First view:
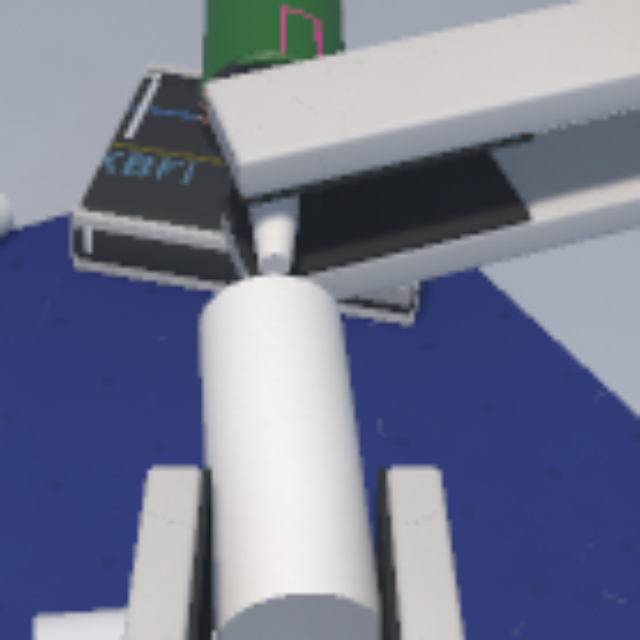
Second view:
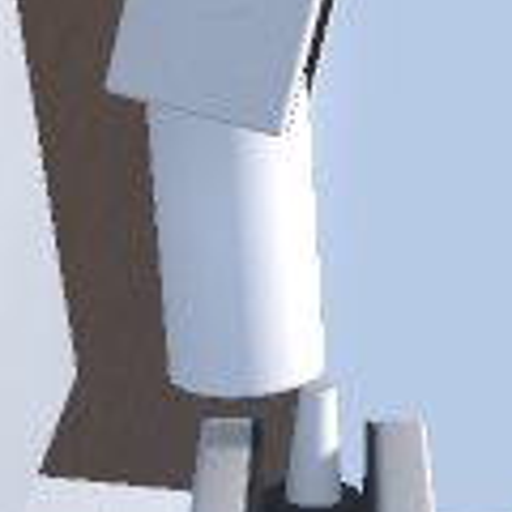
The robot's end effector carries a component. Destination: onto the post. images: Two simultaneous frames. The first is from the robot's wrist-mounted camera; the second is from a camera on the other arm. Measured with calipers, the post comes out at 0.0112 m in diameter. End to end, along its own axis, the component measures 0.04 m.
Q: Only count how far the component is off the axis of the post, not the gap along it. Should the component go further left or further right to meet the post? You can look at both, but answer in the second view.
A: right

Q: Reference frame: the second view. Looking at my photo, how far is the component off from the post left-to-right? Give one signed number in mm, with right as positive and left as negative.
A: -7.0 mm
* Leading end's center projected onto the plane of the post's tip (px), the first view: [270, 318]
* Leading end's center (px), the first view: [270, 324]
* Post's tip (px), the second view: [317, 386]
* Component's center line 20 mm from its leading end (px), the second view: [232, 172]

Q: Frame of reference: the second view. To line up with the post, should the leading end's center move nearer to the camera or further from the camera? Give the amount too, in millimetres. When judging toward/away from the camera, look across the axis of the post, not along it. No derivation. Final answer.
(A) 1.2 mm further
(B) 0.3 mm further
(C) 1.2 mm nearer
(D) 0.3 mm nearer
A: C

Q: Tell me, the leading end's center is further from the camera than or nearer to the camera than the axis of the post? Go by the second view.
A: Further
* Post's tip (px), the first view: [274, 266]
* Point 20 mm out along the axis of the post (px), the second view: [325, 184]
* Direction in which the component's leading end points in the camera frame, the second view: [0.06, 0.98, 0.19]

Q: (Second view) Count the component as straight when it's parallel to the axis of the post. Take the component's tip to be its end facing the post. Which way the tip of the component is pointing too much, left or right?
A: It points too much to the right.

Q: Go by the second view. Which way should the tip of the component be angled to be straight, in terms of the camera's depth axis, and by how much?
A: Toward the camera, 3°
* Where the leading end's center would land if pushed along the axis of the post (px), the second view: [246, 380]
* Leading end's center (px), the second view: [246, 371]
